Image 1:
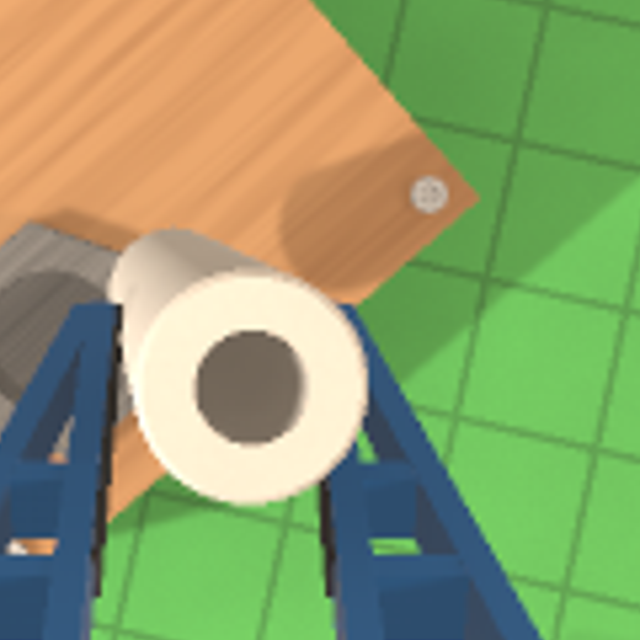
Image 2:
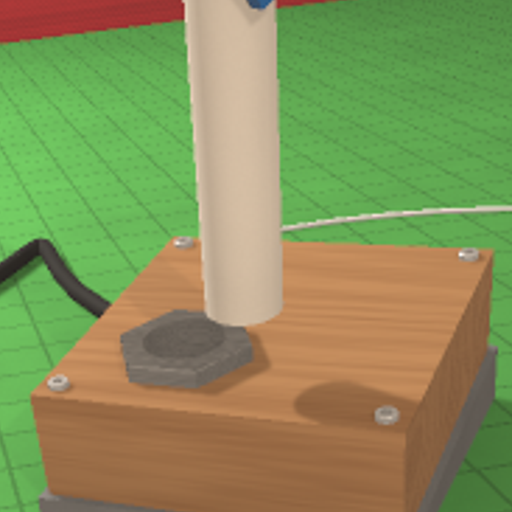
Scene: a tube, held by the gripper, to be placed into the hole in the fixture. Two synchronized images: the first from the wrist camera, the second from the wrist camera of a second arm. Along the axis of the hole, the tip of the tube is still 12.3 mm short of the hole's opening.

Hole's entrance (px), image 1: (51, 342)
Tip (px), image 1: (174, 292)
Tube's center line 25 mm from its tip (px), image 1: (185, 306)
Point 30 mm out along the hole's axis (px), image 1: (37, 364)
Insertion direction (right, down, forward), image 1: [-0.03, -0.02, 1.00]
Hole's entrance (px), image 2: (184, 338)
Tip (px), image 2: (244, 306)
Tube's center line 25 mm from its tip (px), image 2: (239, 201)
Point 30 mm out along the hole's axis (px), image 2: (171, 220)
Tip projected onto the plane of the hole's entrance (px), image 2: (247, 355)
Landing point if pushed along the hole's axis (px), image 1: (173, 287)
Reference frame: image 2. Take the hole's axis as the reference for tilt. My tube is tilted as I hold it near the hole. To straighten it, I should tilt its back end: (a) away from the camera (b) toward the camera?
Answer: a
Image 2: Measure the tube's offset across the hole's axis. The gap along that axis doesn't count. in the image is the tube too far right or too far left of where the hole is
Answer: too far right
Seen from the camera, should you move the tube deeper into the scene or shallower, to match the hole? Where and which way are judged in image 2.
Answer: Deeper
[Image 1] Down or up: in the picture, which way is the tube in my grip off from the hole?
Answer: up
